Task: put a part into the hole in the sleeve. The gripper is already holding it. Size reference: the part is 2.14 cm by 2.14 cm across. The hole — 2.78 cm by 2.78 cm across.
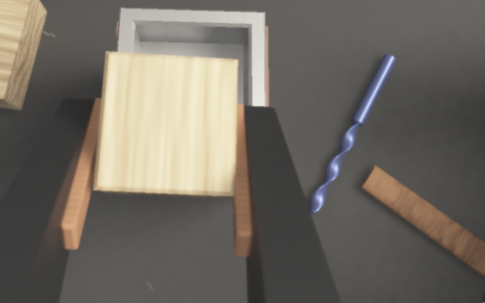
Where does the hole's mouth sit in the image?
[190, 80]
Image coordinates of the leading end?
[163, 143]
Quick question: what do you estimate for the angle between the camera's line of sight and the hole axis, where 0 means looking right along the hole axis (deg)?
12.9 deg
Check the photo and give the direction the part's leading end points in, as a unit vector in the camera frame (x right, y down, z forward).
[-0.08, 0.29, 0.95]
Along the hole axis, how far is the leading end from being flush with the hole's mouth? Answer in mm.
Hard to tell when looking along the axis: probably 0 to 13 mm. A look from the side would settle it.
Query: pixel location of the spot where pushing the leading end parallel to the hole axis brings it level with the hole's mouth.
[164, 148]
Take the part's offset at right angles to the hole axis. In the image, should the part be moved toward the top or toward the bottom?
Top
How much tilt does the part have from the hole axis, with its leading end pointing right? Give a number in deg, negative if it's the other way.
-3.7
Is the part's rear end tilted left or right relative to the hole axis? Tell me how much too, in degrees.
Right, 3.7 deg
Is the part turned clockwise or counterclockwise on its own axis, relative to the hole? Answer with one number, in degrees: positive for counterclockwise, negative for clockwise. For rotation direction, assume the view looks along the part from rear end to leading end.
-0.9
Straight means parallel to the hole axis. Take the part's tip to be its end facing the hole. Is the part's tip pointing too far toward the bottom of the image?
No
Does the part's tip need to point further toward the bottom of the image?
Yes
